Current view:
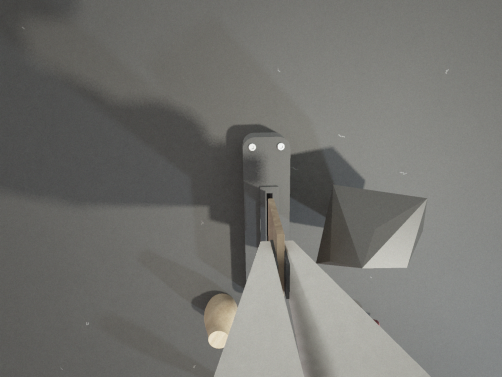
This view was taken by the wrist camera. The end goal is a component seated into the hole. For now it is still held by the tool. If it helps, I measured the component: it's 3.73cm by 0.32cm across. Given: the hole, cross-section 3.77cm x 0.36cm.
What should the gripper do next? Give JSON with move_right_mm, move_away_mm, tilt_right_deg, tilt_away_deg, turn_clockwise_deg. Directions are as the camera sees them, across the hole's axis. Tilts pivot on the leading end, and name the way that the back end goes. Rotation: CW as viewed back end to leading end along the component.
{"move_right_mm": 0.0, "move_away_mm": -0.2, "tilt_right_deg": 0, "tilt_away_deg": 0, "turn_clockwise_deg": 0}
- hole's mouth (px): [269, 223]
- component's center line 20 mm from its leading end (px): [274, 244]
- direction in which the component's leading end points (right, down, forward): [-0.02, -0.27, 0.96]
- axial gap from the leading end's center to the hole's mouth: 9 mm
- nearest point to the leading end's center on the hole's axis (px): [270, 229]
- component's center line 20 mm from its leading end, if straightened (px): [274, 244]
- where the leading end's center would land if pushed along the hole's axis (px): [269, 223]
